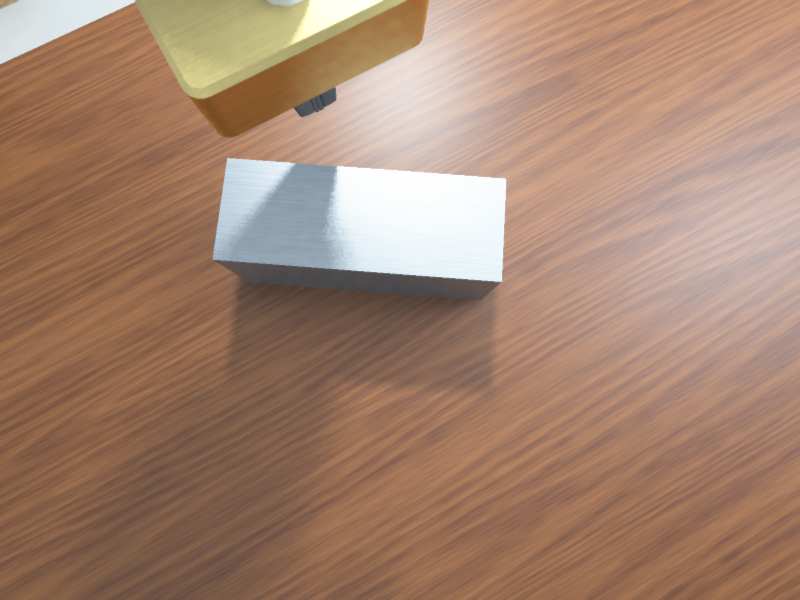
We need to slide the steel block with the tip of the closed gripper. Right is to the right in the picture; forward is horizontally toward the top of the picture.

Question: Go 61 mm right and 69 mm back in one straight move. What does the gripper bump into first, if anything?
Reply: Nothing
